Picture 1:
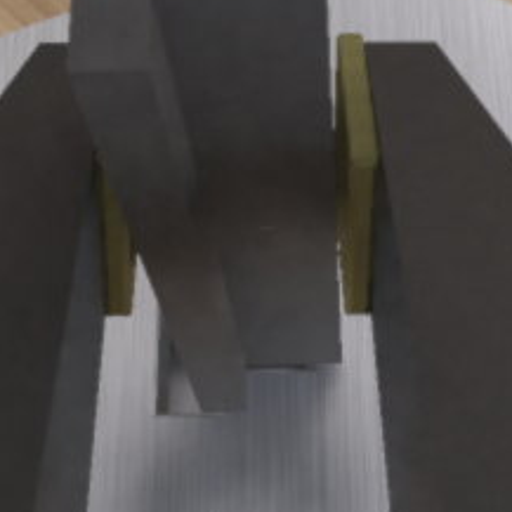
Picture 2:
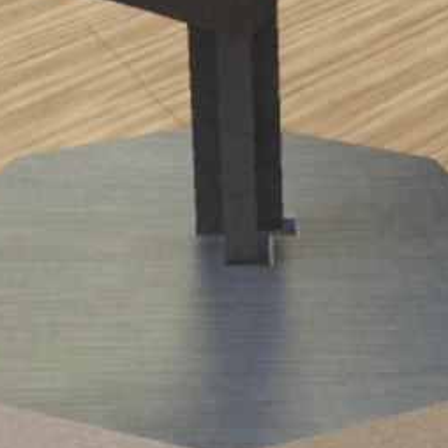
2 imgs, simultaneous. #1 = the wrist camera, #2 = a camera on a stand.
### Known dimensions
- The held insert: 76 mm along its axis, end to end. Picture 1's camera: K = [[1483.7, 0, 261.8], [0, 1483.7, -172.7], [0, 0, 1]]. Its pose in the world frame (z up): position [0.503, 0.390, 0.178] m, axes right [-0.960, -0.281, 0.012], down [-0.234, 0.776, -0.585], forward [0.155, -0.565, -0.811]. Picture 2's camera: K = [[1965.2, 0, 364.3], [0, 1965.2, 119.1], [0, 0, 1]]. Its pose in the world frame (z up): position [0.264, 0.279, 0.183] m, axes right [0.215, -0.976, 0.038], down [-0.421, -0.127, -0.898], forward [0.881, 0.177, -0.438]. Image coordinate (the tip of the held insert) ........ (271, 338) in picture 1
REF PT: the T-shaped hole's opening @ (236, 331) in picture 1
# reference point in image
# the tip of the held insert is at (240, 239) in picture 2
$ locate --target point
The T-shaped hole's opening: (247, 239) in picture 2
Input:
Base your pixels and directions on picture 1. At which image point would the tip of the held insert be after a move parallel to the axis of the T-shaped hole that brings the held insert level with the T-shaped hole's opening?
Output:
(271, 344)

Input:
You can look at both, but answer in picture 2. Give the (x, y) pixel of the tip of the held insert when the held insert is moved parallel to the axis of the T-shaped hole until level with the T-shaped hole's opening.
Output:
(240, 250)

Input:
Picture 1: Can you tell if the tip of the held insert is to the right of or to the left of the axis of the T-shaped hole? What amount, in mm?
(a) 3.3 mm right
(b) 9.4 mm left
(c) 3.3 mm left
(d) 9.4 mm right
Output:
a

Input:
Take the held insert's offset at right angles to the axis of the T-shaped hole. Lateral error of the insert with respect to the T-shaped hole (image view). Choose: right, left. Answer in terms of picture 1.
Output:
Right

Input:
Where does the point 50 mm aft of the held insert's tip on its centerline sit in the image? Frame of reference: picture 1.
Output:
(234, 139)

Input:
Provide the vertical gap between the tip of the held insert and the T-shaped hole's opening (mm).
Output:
1.9 mm

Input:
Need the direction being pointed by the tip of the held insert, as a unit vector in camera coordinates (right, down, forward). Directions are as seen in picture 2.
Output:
[0.01, 0.92, 0.38]

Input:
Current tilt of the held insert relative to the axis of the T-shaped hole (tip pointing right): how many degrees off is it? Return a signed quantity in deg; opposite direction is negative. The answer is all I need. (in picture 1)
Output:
+4

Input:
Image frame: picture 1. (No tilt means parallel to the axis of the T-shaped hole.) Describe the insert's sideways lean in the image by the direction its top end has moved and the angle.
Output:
Left, 4°

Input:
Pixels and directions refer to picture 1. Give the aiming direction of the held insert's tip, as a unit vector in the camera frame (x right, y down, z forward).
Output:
[0.05, 0.55, 0.83]

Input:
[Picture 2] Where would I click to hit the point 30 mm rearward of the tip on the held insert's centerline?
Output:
(233, 52)

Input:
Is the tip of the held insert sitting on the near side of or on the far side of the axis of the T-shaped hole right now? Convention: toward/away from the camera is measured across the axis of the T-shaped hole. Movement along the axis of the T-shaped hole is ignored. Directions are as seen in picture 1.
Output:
Near side

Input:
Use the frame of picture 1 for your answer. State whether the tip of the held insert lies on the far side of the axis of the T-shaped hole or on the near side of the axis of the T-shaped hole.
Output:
Near side

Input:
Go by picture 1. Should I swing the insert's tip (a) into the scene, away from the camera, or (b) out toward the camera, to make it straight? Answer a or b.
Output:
b

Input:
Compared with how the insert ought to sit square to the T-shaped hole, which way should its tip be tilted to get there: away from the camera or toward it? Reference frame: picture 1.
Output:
Toward it

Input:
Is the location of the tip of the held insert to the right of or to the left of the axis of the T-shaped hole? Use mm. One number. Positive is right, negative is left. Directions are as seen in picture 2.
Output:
-1.1
